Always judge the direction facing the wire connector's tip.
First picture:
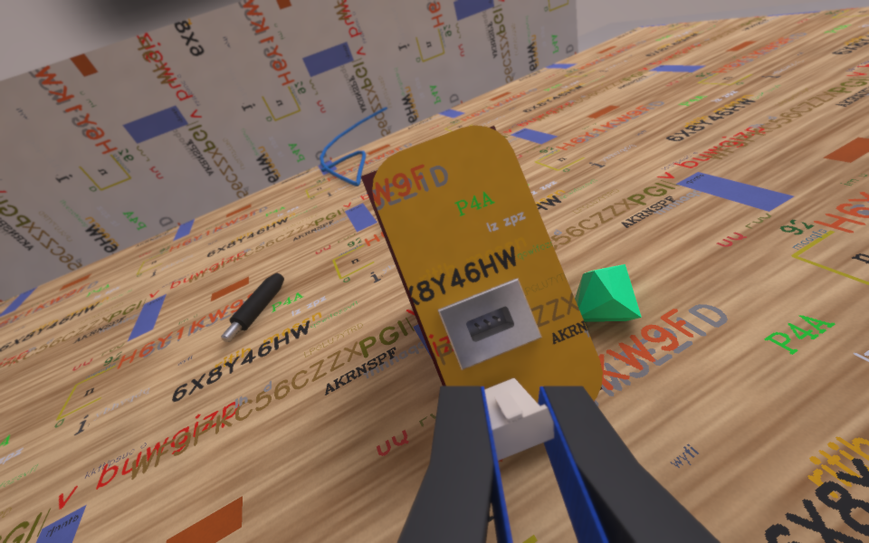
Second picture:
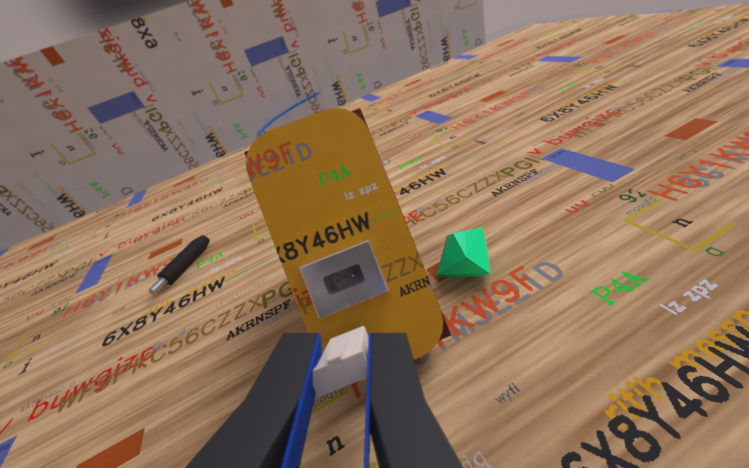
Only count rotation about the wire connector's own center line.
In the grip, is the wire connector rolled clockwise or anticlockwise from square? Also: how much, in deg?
Clockwise, 21.3°
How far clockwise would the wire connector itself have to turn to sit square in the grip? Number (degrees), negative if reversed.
-21.3
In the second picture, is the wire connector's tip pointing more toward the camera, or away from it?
Away
